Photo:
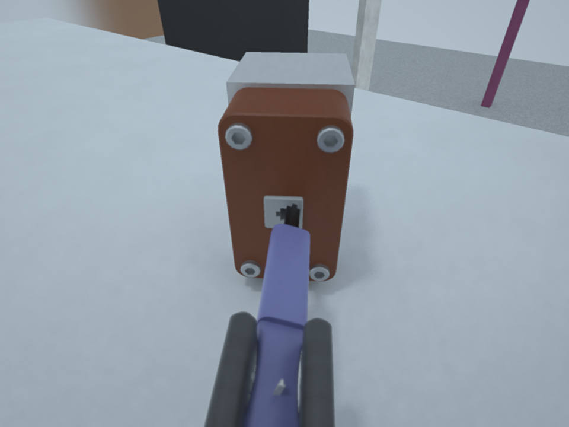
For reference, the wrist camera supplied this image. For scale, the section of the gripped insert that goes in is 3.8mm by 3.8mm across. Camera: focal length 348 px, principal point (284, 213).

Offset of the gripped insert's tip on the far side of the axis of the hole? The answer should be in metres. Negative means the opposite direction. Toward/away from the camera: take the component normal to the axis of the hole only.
-0.0023
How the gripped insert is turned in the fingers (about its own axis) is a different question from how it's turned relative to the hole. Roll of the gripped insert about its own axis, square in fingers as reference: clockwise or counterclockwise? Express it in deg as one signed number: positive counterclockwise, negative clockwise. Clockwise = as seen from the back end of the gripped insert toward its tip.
-15
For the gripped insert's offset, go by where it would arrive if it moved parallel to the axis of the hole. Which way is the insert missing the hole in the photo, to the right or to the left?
It's missing it to the right.
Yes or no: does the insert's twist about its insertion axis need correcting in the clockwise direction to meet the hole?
No
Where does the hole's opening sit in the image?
(283, 214)
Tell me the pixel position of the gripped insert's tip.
(293, 209)
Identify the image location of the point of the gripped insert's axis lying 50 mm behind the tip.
(274, 393)
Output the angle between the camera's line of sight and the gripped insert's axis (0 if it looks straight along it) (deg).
37°
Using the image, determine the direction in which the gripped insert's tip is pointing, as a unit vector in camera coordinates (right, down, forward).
[0.08, -0.61, 0.79]
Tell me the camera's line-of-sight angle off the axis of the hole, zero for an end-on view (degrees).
38°
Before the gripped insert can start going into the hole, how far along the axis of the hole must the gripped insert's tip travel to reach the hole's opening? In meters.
0.0002 m
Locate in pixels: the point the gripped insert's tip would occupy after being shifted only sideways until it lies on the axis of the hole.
(283, 214)
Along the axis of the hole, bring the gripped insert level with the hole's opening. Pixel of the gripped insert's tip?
(293, 208)
